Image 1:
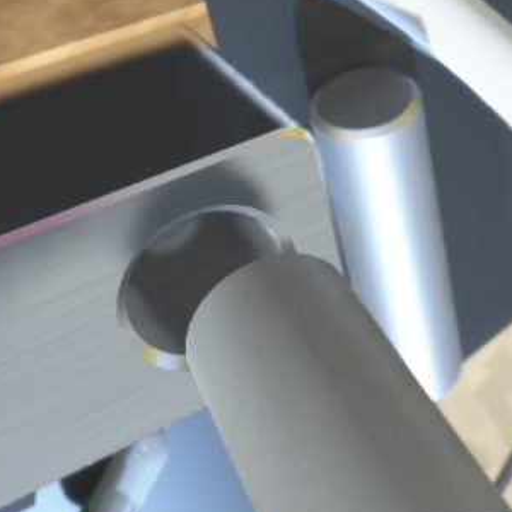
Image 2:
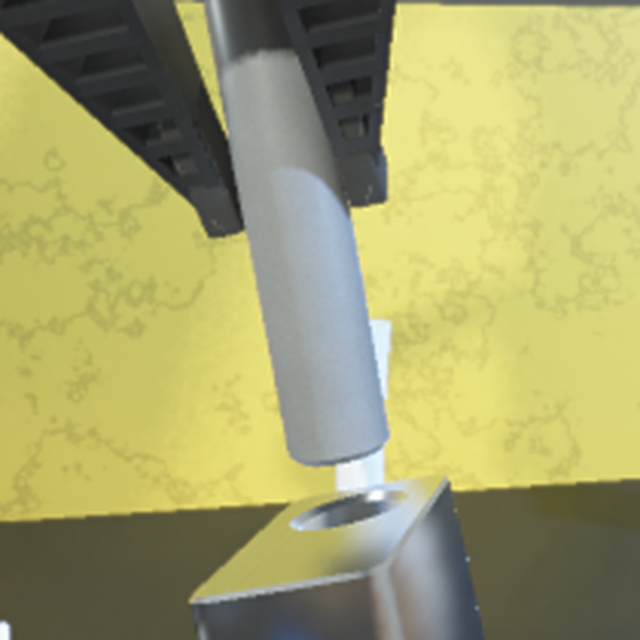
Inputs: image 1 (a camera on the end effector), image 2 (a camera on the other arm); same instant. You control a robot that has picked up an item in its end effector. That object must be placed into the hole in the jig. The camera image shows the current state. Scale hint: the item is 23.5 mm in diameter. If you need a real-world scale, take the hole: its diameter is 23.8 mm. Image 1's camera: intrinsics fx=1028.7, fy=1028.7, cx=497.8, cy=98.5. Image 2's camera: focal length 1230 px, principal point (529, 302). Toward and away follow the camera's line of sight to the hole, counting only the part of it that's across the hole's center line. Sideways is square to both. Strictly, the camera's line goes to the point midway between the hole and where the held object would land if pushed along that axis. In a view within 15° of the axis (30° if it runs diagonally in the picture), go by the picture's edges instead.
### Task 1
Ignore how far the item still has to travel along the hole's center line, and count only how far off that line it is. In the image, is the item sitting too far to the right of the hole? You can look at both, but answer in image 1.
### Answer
Yes
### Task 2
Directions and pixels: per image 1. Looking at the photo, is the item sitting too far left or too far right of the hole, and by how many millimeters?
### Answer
Too far right, 3.8 mm
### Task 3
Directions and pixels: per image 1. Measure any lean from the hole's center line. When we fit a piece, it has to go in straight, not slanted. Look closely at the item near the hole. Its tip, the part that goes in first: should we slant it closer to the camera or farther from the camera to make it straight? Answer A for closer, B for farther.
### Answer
B
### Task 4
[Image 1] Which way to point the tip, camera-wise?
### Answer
Away from the camera.
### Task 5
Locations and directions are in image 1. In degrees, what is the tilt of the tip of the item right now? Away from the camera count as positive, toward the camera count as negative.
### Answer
-3°
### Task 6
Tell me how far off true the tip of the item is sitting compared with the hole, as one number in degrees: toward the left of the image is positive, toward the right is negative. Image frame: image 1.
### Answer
-4°
